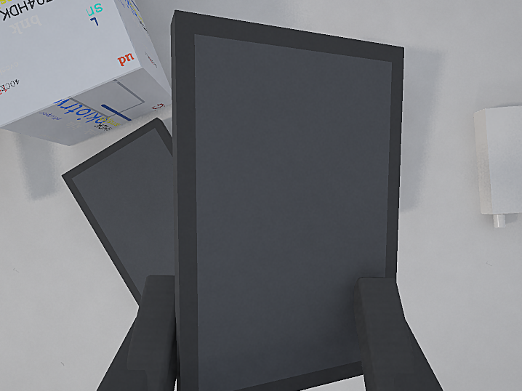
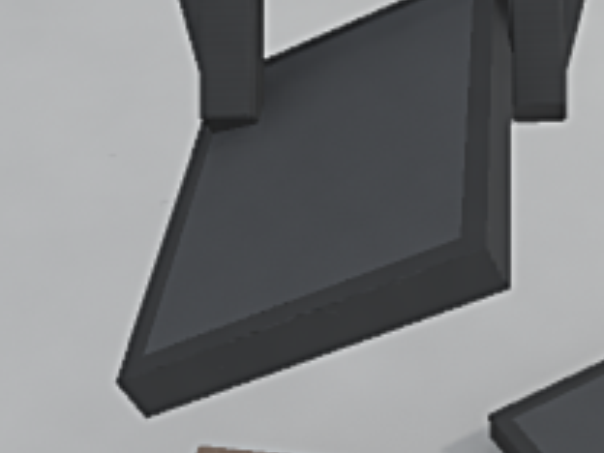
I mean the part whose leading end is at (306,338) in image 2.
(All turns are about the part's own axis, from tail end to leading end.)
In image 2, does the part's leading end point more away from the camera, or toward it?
Toward
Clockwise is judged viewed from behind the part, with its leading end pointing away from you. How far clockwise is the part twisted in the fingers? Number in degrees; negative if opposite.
22
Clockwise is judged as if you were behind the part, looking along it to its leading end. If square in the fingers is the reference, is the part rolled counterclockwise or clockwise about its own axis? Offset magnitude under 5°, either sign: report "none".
Clockwise
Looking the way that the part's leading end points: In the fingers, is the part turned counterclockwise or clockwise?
Clockwise
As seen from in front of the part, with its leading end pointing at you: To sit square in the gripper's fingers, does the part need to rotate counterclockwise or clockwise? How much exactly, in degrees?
Clockwise, 22°
